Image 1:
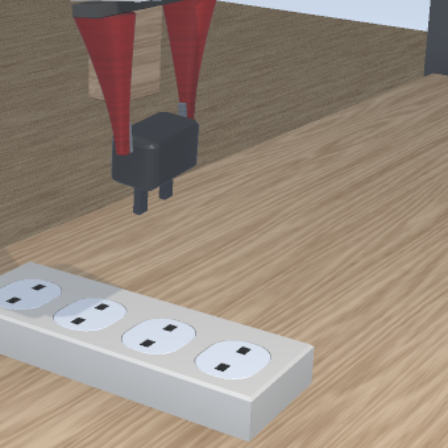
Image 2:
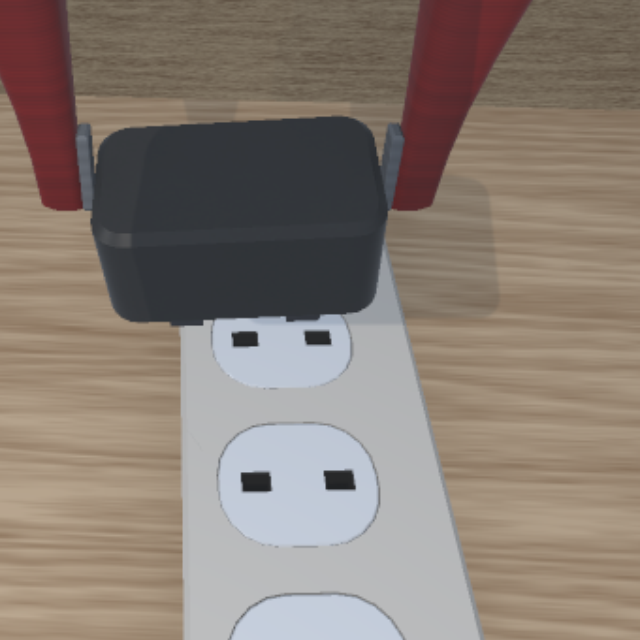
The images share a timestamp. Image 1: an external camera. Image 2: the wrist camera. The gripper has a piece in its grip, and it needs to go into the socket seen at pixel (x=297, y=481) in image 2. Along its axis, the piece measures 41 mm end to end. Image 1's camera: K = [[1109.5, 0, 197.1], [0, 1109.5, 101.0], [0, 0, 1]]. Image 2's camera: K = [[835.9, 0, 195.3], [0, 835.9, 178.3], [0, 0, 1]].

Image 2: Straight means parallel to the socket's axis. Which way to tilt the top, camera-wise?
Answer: Away from the camera.
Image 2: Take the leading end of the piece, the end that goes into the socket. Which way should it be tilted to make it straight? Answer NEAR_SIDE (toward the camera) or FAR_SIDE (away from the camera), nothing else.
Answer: NEAR_SIDE
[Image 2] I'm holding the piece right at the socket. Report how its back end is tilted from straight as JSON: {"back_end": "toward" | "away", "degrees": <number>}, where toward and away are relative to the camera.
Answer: {"back_end": "toward", "degrees": 5.0}
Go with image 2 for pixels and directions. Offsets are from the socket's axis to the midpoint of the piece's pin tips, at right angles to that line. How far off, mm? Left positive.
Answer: 16 mm
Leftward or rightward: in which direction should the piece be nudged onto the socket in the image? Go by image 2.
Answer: Rightward
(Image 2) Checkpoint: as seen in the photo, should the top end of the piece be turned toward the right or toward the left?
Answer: right
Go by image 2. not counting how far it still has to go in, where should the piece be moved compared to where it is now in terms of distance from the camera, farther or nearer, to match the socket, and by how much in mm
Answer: farther, 9 mm
